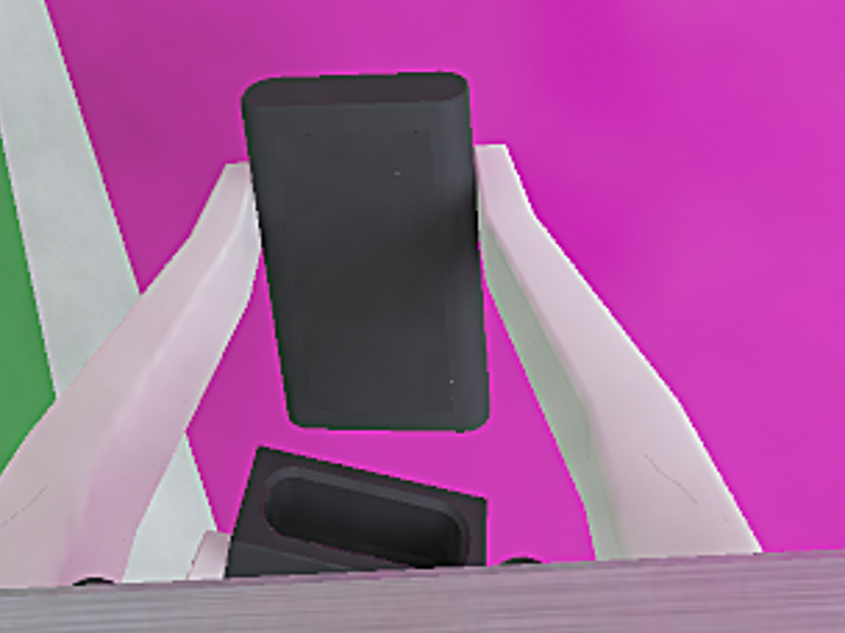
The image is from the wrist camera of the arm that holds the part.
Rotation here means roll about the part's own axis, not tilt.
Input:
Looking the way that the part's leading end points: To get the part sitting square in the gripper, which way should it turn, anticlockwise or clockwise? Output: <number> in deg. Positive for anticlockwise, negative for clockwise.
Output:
6
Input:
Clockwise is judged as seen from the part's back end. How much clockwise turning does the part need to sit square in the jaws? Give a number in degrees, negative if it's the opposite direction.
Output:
-6
